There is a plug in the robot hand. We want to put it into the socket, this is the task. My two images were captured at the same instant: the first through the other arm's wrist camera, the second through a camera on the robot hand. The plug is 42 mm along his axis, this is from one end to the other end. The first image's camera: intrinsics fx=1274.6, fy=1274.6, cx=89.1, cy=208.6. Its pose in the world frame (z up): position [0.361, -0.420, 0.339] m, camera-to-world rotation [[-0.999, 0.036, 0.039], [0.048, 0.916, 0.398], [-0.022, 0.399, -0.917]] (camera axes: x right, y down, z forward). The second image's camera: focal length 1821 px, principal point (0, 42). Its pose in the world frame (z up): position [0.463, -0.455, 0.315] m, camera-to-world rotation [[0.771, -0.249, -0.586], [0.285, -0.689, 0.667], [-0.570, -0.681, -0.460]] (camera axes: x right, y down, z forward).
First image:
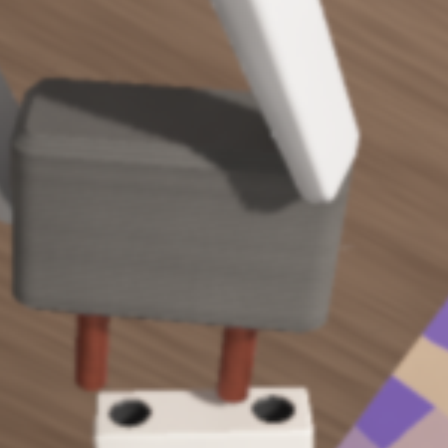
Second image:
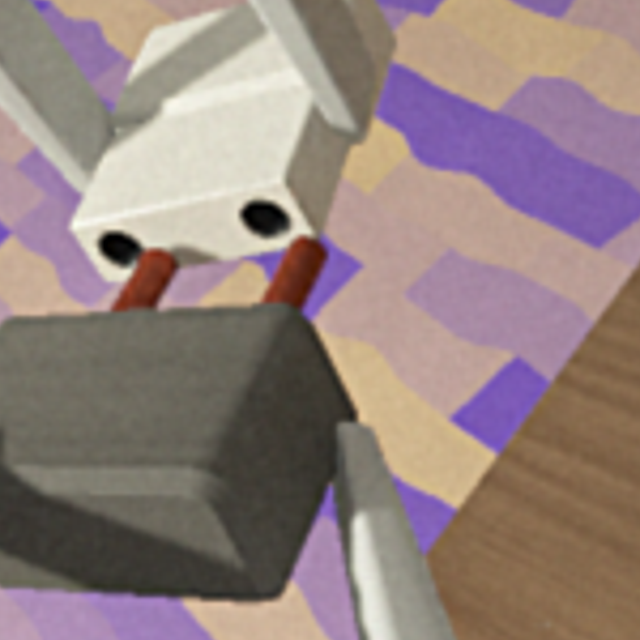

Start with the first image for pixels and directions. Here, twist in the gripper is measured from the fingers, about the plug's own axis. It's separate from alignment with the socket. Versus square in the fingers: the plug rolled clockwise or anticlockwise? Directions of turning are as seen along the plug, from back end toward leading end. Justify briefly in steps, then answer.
Across its leading end, its midline runs from (74, 381) to (248, 397)
Square in the fingers, that would run from (87, 358) to (239, 422)
So it's rolled about 26° anticlockwise
=> anticlockwise

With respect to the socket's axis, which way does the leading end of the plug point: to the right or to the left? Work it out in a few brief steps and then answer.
Leading end at (161, 389)
30 mm back along its center line: (176, 201)
If it were straight, that would be at (149, 197)
The difference has a component of 26.3 px to the right
At about 8.29 px/mm, that's 26.3 / 8.29 = 3.2 mm
Its back end leans asin(3.2 / 30) = 6° that way, so its leading end points to the left
=> left

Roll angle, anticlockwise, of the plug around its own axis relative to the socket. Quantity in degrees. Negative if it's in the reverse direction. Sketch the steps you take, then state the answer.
Across its leading end, its midline runs from (74, 381) to (248, 397)
Matched to the socket, that would run from (74, 384) to (248, 394)
So it's rolled about 3° clockwise
=> -3

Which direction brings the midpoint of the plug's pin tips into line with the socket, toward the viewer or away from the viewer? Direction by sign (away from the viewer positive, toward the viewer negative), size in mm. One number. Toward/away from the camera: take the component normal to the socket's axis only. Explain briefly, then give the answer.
The first image: leading end at (161, 389), socket at (201, 411)
The second image: leading end at (234, 253), socket at (191, 234)
Let g be the gap along the axis, d the offset away from the first image's camera, and s the offset to the right in the first image
s ≈ -5.2 mm
In the first image it looks 3.0 mm out along the axis: 0.76 g + 0.65 d + 0.01 s = 3.0
In the second image it looks 5.1 mm across the axis (right is positive): 0.71 d - 0.71 s = 5.1
Solving: g = 2.3 mm, d = 2.0 mm
=> -2.0

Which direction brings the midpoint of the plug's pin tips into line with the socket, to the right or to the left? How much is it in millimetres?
5.2 mm right

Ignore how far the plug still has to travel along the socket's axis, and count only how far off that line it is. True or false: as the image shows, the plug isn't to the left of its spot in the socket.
False

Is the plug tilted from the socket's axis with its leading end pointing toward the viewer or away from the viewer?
away

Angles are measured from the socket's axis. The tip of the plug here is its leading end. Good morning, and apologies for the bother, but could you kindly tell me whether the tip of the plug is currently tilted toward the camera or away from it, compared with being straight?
Away
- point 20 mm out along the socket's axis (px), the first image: (196, 287)
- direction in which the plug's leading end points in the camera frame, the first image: [-0.03, 0.83, 0.56]
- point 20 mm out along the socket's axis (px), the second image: (140, 361)
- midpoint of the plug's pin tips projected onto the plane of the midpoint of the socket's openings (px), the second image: (239, 239)
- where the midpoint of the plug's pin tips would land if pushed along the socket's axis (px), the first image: (161, 402)
